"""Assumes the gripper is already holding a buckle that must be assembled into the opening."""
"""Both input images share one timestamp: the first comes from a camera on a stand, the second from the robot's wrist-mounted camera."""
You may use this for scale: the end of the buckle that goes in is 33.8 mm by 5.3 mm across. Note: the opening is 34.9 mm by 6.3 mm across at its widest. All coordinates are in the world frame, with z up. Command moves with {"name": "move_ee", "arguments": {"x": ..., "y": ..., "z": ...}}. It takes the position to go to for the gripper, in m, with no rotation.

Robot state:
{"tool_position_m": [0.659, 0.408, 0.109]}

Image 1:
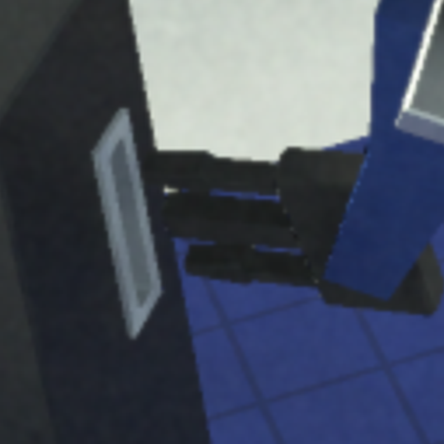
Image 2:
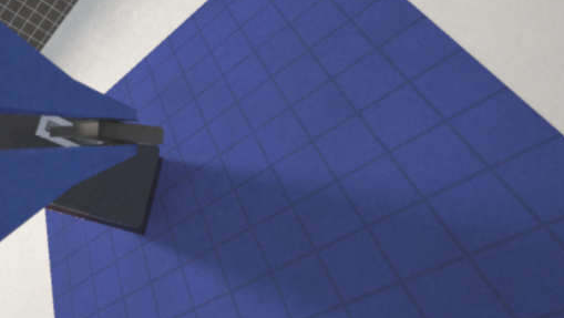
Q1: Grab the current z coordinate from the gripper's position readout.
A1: 0.109 m

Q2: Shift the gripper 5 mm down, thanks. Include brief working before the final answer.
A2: Now at [0.659, 0.408, 0.109]
Move by [0.000, 0.000, -0.005]
x: 0.659 + 0.000 = 0.659
y: 0.408 + 0.000 = 0.408
z: 0.109 - 0.005 = 0.104
Answer: {"name": "move_ee", "arguments": {"x": 0.659, "y": 0.408, "z": 0.104}}
